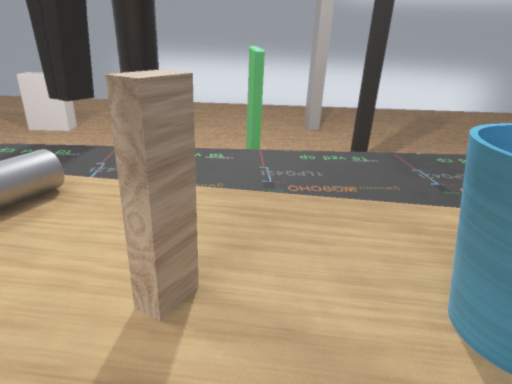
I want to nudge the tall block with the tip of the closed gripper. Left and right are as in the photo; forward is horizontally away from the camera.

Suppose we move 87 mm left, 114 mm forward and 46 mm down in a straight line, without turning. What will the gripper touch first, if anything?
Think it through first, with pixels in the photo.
Path of the gripper's tip: (72, 97) to (33, 136)
Height above the table: 101 mm to 55 mm
Nothing is in the way.
Answer: Nothing
